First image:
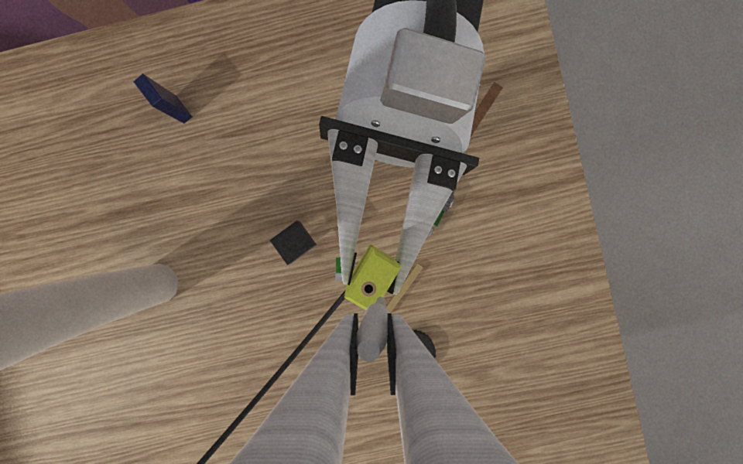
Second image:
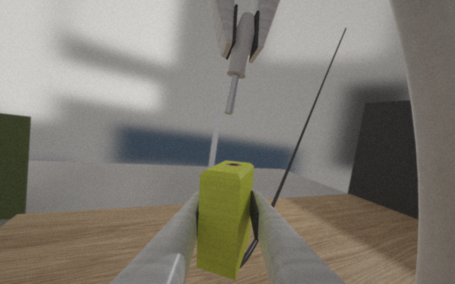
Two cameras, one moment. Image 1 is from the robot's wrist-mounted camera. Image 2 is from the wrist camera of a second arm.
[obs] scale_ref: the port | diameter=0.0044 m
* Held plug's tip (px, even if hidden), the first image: x=380, y=301
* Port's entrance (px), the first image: x=368, y=288
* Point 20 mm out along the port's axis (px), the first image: x=370, y=299
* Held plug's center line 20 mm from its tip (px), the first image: x=376, y=317
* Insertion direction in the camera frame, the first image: [-0.05, -0.03, 1.00]
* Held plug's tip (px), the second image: x=228, y=114
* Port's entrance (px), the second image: x=233, y=164
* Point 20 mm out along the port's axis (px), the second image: x=236, y=122
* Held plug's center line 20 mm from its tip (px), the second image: x=237, y=70
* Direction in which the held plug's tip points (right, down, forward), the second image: [-0.20, 0.98, 0.02]
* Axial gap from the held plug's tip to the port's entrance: 23.4 mm
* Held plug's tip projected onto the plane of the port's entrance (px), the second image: x=225, y=164
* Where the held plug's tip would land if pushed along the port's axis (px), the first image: x=376, y=288
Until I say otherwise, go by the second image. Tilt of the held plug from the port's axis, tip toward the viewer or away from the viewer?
Toward
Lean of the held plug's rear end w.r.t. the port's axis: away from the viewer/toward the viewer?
Away
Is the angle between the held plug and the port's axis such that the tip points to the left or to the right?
Left
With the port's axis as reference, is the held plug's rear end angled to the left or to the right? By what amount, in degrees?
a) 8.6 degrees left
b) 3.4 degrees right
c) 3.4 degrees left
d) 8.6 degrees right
d
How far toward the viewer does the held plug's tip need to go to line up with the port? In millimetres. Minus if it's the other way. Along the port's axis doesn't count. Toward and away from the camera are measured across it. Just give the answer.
-1.3
